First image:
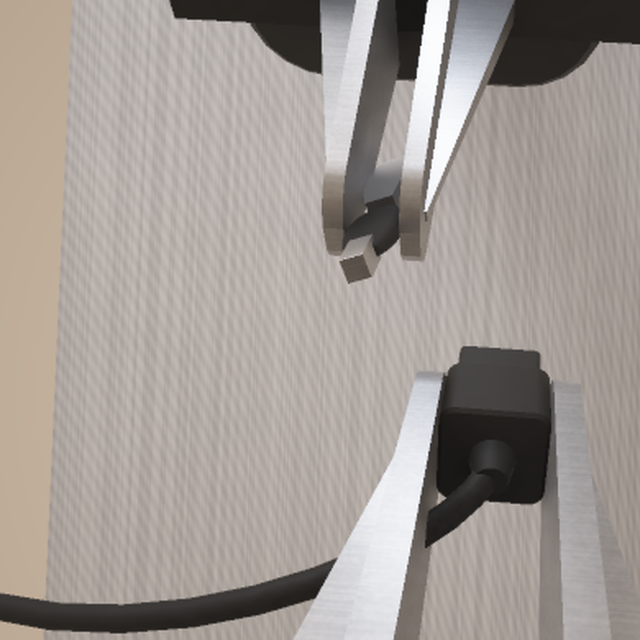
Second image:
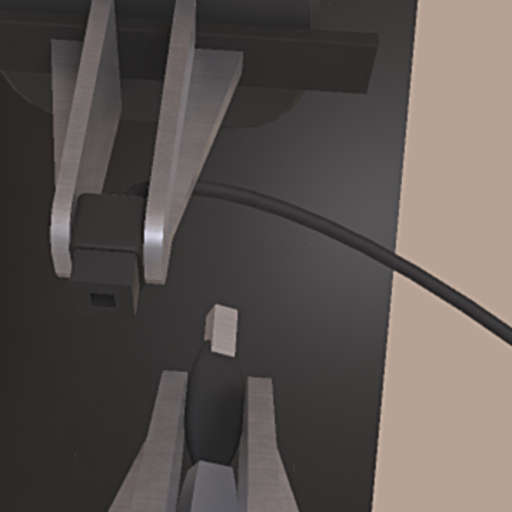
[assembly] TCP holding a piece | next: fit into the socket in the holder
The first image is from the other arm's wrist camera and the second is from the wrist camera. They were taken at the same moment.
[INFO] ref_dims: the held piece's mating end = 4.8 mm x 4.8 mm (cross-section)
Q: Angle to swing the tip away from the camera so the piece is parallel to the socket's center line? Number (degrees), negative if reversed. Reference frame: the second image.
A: 1

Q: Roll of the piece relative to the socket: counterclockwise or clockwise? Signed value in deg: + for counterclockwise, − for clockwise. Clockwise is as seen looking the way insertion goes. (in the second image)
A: -20

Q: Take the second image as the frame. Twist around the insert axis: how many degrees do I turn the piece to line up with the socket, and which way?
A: 20°, counterclockwise

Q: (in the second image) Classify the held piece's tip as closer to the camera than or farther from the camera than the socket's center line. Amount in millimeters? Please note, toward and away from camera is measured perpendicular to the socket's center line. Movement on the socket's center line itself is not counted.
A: 18.1 mm closer

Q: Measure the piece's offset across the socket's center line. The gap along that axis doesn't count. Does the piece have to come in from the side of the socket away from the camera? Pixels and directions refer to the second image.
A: No

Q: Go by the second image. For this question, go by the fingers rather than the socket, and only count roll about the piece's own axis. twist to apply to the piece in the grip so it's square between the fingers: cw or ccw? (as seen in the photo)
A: ccw

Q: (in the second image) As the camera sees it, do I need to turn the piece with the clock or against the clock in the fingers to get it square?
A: against
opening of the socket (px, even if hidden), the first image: [498, 383]
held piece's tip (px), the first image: [355, 269]
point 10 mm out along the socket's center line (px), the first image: [499, 357]
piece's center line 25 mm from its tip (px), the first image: [377, 225]
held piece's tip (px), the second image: [222, 312]
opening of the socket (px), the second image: [102, 300]
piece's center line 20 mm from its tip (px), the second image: [215, 402]
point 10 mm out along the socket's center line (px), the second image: [96, 338]
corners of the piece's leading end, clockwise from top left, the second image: [215, 303], [237, 309], [228, 321], [206, 315]
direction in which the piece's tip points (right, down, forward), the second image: [0.08, -0.91, 0.41]
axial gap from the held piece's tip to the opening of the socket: 10.7 mm
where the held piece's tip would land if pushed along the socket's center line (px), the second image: [225, 269]
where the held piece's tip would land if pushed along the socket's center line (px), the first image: [344, 292]
